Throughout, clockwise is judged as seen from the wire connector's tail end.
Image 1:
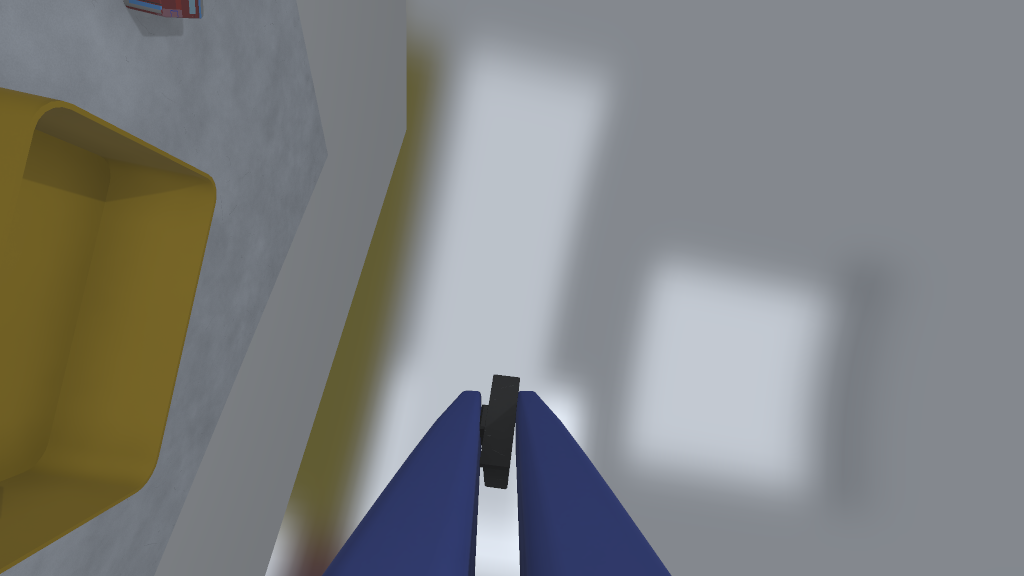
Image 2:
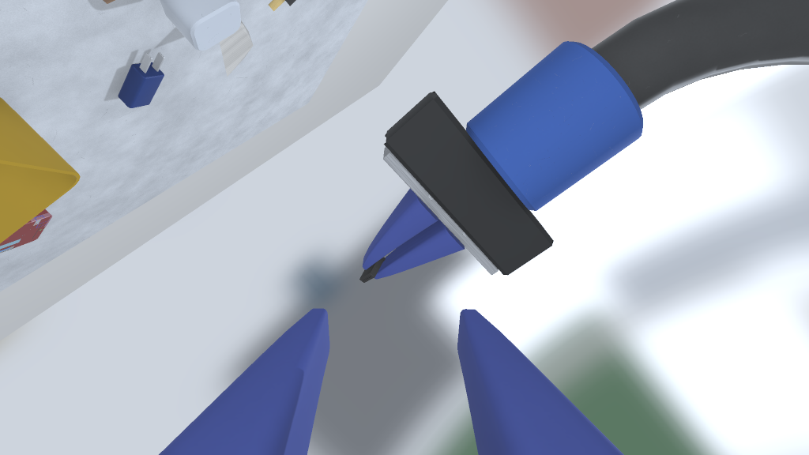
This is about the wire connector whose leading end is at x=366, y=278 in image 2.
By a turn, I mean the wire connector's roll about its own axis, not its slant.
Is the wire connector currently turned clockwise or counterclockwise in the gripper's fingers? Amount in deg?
Clockwise, 7°

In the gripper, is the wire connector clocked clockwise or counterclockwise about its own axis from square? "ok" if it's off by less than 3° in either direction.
Clockwise
